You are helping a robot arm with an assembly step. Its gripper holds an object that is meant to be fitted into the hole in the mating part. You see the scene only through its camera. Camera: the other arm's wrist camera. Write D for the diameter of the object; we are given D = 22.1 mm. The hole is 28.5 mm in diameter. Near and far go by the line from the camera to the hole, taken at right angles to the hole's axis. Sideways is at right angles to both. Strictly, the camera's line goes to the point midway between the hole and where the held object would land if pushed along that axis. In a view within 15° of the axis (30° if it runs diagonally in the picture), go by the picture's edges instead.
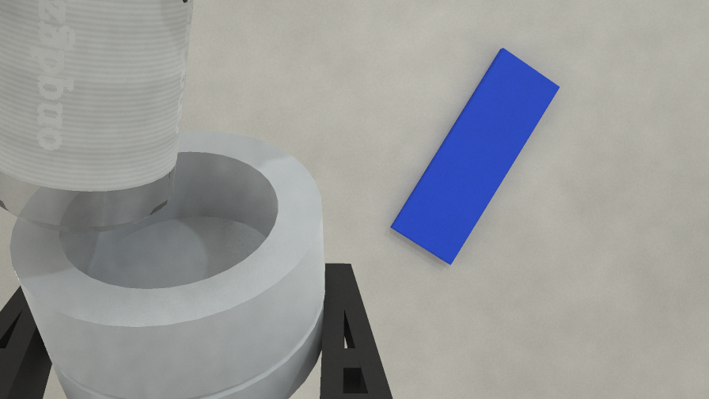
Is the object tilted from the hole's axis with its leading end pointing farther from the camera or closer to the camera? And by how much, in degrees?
Closer, 7 degrees

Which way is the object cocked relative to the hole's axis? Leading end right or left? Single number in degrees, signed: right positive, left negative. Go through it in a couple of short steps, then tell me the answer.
Leading end at x=81, y=196
20 mm back along its center line: x=88, y=41
If it were straight, that would be at x=38, y=50
The difference has a component of 50.5 px right
At about 9.53 px/mm, that's 50.5 / 9.53 = 5.3 mm
Its tail end leans asin(5.3 / 20) = 15° that way, so its leading end points left
Answer: -15
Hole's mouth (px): x=171, y=212
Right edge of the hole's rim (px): x=273, y=188
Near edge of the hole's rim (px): x=193, y=282
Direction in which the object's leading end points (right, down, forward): [-0.20, 0.88, 0.43]
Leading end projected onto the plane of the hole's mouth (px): x=90, y=227
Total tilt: 17 degrees
